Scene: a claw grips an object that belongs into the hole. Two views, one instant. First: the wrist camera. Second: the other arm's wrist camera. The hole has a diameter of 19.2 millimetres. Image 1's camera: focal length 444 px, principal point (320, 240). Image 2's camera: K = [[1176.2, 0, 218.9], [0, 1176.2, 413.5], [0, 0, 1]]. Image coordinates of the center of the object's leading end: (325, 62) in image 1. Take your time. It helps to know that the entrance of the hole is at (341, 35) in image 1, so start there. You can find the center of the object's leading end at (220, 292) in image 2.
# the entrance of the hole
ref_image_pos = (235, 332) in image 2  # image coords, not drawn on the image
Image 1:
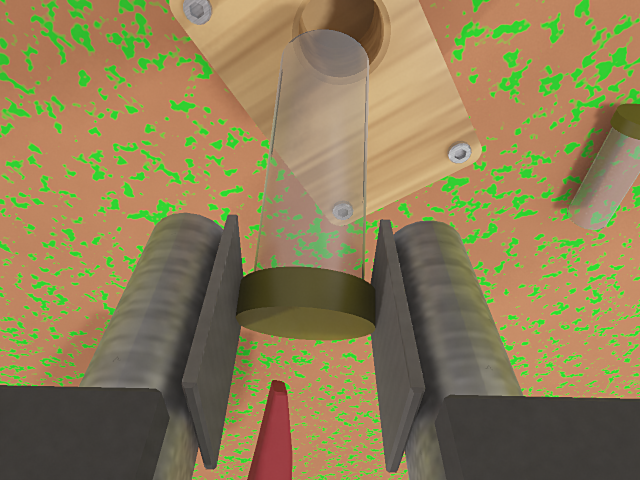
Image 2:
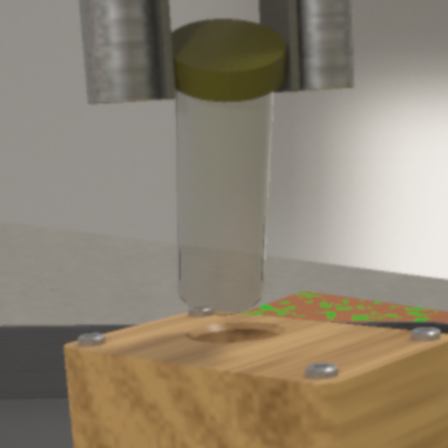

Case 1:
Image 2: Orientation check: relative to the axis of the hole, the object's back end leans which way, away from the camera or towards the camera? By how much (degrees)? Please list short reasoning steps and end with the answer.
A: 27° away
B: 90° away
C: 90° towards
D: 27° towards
If it were straight, the object would be seen about 81° from end-on
It's seen about 54° from end-on
Its back end leans 81 - 54 = 27° towards the camera, so its leading end points away from the camera
Answer: D

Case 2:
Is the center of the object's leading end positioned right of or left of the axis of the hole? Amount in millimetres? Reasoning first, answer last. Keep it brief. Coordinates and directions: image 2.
Leading end at (220, 292), hole at (235, 332)
Gap along the axis ≈ 9.6 mm
Pushed straight in, it lands at (223, 336)
Its miss has a component of 12.5 px left
Scale that way ≈ 4.63 px/mm
Offset = 12.5 / 4.63 = 2.7 mm
Answer: left, 2.7 mm

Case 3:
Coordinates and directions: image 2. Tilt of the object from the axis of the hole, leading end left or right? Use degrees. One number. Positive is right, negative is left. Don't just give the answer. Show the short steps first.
Leading end at (220, 292)
50 mm back along its center line: (224, 71)
If it were straight, that would be at (205, 46)
The difference has a component of 17.5 px right
At about 5.2 px/mm, that's 17.5 / 5.2 = 3.4 mm
Its back end leans asin(3.4 / 50) = 4° that way, so its leading end points left
Answer: -4

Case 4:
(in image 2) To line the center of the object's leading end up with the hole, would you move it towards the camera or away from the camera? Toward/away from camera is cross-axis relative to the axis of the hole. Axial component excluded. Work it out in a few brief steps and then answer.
Image 2: leading end at (220, 292), hole at (235, 332)
Image 1: leading end at (325, 62), hole at (341, 35)
Let g be the gap along the axis, d the offset away from image 2's camera, and s the offset to the right in image 2
s ≈ -2.7 mm
In image 2 it looks 8.6 mm out along the axis: 0.98 g + 0.2 d = 8.6
In image 1 it looks 4.5 mm out along the axis: 0.25 g - 0.86 d + 0.43 s = 4.5
Solving: g = 9.6 mm, d = -3.8 mm
Answer: away

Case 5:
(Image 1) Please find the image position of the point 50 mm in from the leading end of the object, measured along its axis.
(307, 293)

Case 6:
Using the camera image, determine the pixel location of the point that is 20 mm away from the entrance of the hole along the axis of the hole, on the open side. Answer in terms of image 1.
(345, 65)

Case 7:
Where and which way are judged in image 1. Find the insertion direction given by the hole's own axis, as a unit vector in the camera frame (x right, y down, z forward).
[0.00, -0.63, 0.78]

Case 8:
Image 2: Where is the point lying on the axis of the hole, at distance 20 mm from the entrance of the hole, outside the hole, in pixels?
(230, 240)

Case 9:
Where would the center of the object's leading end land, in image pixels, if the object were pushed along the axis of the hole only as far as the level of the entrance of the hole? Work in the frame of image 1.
(324, 49)

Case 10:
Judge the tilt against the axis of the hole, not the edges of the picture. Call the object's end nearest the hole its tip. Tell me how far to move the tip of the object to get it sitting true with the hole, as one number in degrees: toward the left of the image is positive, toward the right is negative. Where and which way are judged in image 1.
6°

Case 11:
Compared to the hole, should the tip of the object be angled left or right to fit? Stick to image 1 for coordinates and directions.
Left.

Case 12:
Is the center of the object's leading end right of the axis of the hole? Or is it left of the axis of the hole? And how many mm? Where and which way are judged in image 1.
left, 3.9 mm

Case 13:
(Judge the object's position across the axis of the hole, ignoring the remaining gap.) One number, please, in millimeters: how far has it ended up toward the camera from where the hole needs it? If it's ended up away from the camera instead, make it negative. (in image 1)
-2.4 mm

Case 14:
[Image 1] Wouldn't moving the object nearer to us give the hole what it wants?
Yes

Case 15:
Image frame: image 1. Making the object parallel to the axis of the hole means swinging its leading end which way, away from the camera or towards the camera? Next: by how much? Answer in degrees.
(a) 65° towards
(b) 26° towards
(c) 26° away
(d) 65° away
c
